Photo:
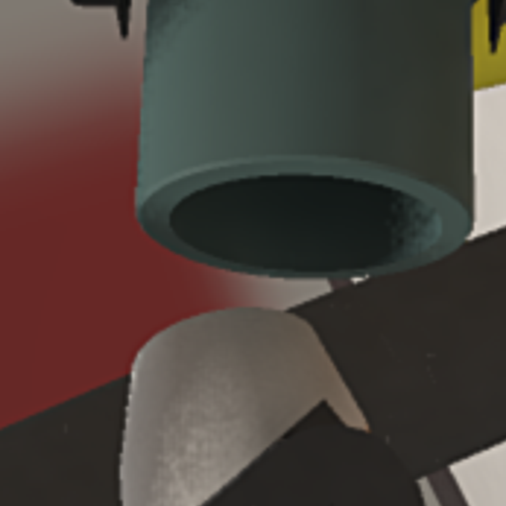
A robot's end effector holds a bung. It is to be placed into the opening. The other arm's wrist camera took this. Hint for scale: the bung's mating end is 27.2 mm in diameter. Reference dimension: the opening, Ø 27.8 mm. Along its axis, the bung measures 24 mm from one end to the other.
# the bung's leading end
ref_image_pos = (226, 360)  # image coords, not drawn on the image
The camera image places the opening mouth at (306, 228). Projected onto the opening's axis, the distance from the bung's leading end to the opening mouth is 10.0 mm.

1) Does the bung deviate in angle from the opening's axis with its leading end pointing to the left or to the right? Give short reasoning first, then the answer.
Leading end at (226, 360)
10 mm back along its center line: (242, 436)
If it were straight, that would be at (223, 446)
The difference has a component of 19.3 px to the right
At about 9.05 px/mm, that's 19.3 / 9.05 = 2.1 mm
Its back end leans asin(2.1 / 10) = 12° that way, so its leading end points to the left
Final answer: left
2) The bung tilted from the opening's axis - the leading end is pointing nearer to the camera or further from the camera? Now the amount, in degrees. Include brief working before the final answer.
If it were straight, the bung would be seen about 76° from end-on
It's seen about 60° from end-on
Its back end leans 76 - 60 = 16° nearer to the camera, so its leading end points further from the camera
Final answer: further, 16°
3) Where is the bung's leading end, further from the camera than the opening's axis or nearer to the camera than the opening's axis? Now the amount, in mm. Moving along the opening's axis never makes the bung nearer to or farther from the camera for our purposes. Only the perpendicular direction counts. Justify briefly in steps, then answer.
Leading end at (226, 360), opening at (306, 228)
Gap along the axis ≈ 10.0 mm
Pushed straight in, it lands at (229, 276)
Its miss has a component of 50.6 px further from the camera
Scale that way ≈ 3.03 px/mm
Offset = 50.6 / 3.03 = 16.7 mm
Final answer: further, 16.7 mm
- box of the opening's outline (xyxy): [169, 174, 442, 271]
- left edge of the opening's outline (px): (169, 222)
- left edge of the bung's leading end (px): (133, 374)
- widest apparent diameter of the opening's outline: 273 px
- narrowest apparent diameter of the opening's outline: 97 px
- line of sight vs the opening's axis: 69°
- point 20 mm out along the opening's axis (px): (302, 420)
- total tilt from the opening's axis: 21°
